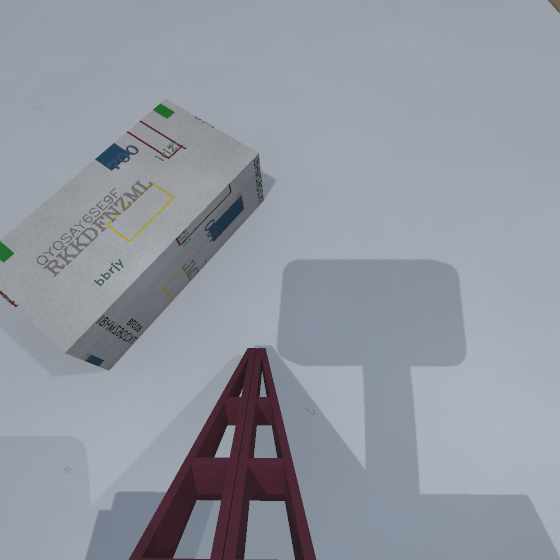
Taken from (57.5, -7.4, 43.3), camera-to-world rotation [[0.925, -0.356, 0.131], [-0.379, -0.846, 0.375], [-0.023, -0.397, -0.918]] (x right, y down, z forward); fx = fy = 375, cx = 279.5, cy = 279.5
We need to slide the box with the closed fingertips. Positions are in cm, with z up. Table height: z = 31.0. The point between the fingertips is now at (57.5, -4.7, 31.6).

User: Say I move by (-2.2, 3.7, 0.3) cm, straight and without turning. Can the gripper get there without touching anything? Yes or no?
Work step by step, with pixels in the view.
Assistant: Path of the gripper's tip: (256, 354) to (155, 275)
Height above the table: 0.6 cm to 0.9 cm
After 3.4 cm, a finger hits the box at (166, 285).
Answer: No
